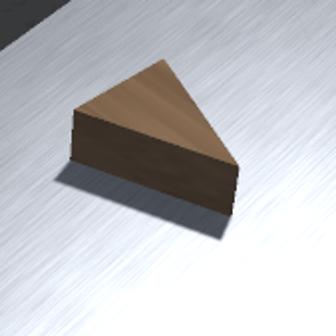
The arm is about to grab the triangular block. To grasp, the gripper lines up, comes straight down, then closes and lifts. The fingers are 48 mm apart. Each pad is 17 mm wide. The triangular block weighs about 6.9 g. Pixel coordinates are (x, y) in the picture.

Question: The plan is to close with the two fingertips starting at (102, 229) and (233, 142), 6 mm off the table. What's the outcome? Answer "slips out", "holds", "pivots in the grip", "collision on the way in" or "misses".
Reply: holds
